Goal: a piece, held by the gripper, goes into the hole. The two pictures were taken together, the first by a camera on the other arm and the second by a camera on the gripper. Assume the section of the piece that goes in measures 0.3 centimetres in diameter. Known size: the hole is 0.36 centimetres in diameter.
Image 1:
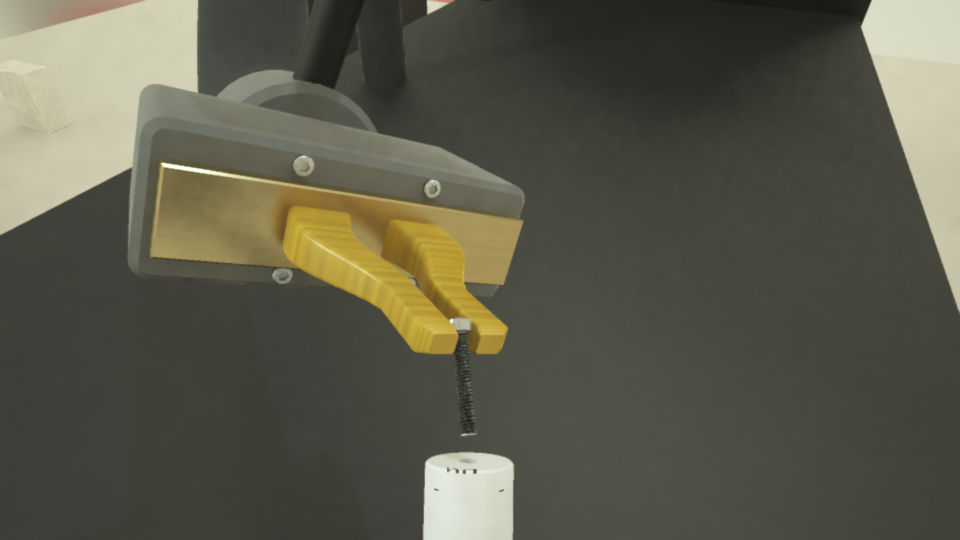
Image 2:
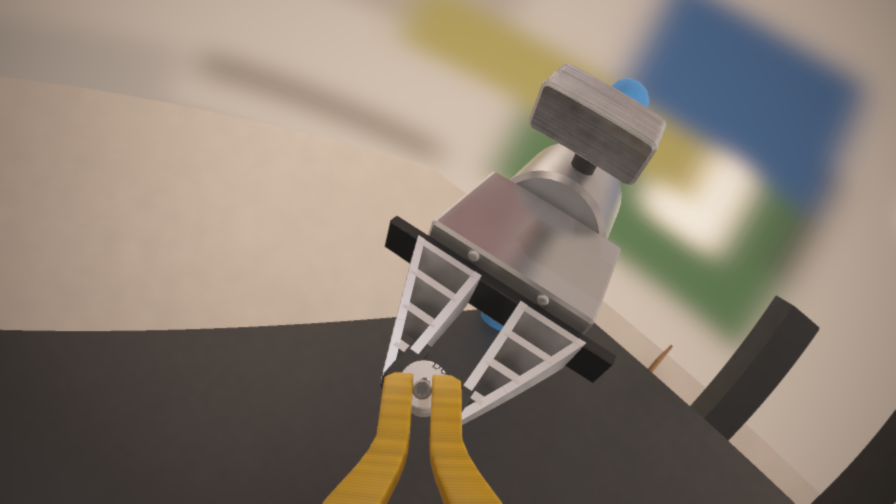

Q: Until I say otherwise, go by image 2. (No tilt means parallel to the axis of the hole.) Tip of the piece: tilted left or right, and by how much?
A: Right by 1.9°
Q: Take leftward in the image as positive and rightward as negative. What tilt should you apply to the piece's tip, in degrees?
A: 1.9°
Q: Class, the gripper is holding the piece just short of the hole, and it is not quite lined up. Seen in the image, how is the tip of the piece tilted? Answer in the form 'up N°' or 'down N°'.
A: up 14.5°
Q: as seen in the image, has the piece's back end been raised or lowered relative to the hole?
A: it's been lowered.
